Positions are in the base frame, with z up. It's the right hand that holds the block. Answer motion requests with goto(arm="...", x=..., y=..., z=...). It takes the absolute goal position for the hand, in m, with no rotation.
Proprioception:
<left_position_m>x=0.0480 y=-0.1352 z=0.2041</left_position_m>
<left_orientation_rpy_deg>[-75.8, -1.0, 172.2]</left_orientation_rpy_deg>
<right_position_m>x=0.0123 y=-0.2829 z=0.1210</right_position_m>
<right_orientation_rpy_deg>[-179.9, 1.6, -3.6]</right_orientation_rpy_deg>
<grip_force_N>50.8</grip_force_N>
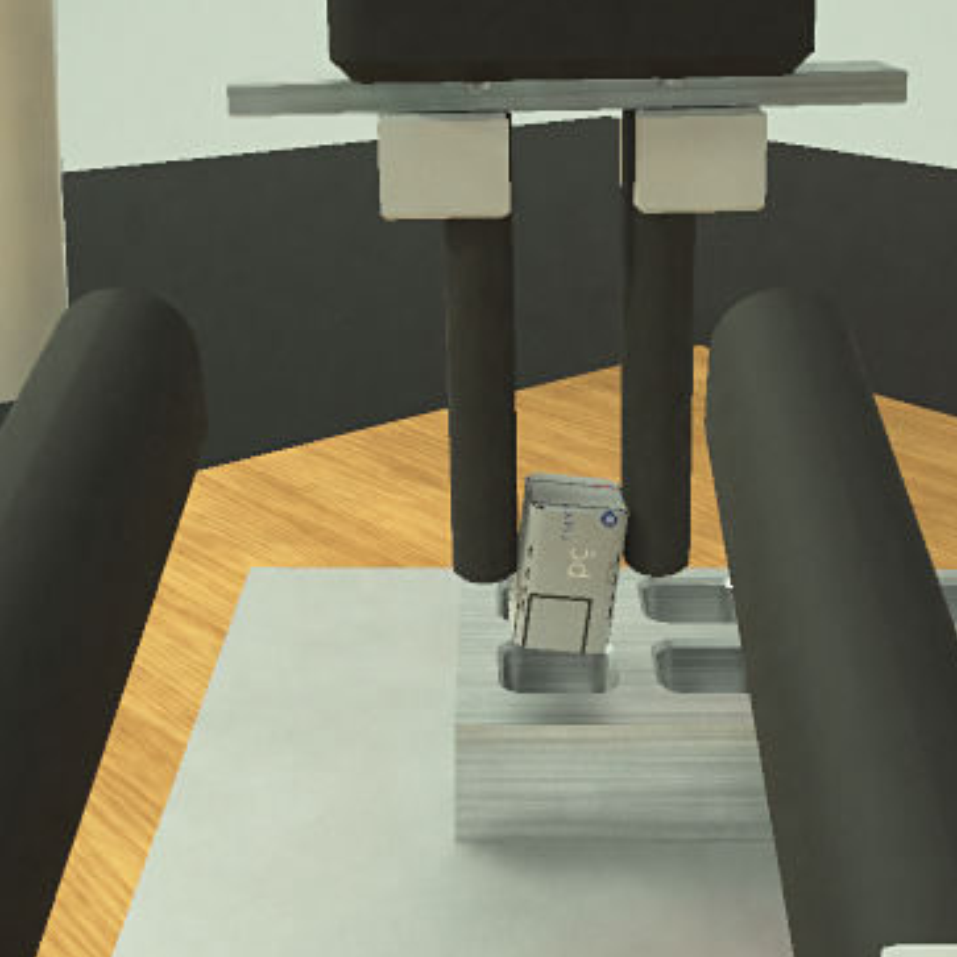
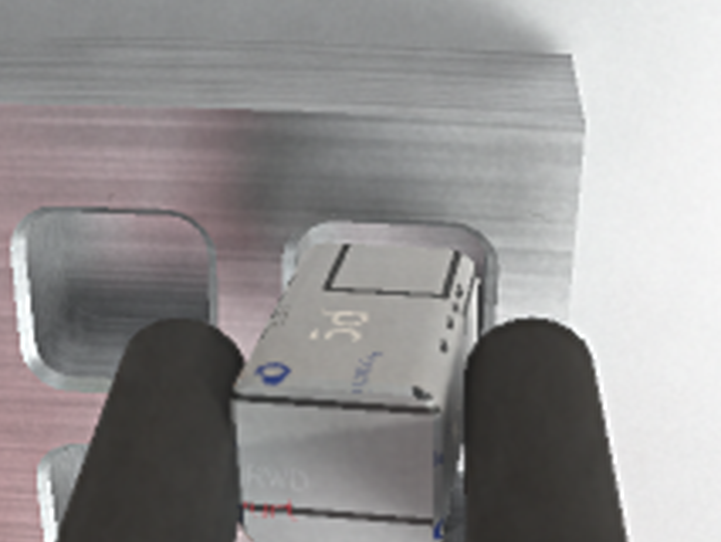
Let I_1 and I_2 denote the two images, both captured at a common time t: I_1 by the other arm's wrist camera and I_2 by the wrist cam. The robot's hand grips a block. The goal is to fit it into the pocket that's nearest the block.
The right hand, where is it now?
x=0.0123 y=-0.2829 z=0.1210
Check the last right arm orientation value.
[-179.9, 1.6, -3.6]
